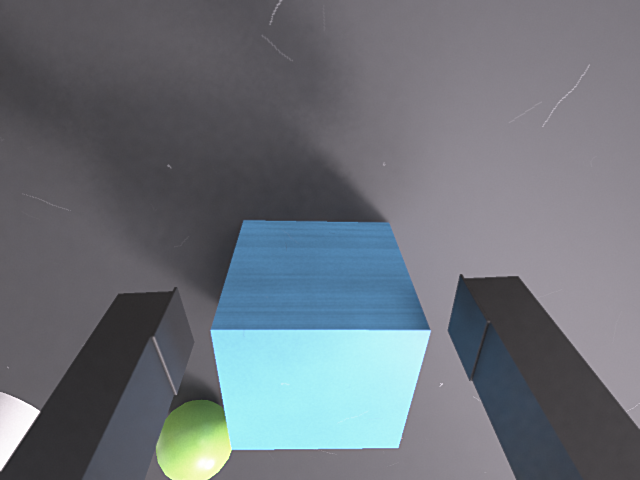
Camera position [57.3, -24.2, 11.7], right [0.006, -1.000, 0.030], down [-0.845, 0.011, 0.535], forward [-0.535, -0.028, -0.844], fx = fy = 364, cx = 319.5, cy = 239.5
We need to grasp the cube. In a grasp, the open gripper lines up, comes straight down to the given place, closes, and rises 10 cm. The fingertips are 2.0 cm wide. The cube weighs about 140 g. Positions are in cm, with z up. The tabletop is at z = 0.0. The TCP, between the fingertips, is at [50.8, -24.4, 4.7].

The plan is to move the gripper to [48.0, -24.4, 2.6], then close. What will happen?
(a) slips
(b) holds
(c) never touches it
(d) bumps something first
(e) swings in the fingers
b

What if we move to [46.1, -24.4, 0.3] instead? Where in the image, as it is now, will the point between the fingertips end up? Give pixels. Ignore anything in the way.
[316, 318]

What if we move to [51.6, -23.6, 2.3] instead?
[290, 234]

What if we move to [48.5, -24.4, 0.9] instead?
[316, 285]
